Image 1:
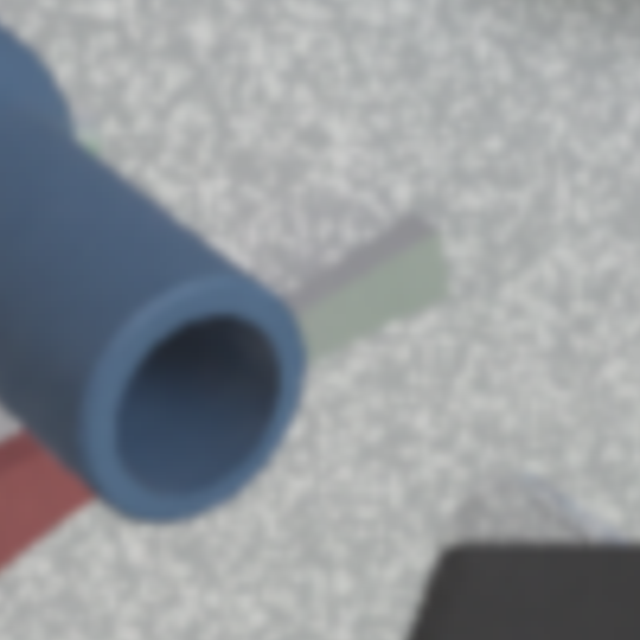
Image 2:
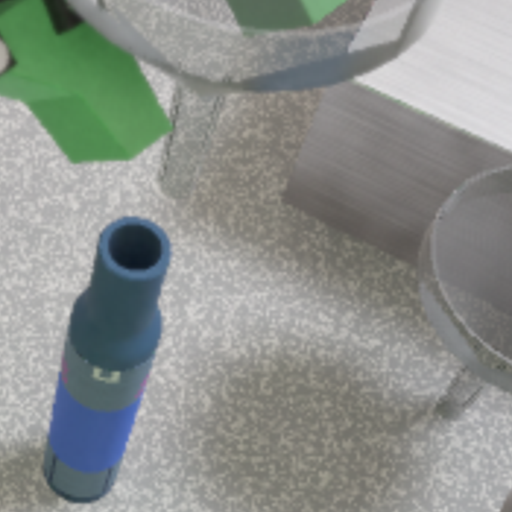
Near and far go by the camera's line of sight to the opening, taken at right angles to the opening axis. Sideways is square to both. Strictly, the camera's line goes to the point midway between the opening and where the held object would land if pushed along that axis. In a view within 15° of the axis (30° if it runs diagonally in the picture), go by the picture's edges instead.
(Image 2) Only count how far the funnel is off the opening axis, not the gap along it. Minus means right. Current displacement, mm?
-3.8 mm

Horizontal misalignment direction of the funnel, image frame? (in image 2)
right

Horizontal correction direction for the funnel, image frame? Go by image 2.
left

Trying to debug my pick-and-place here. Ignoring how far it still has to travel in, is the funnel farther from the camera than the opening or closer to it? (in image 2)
Farther
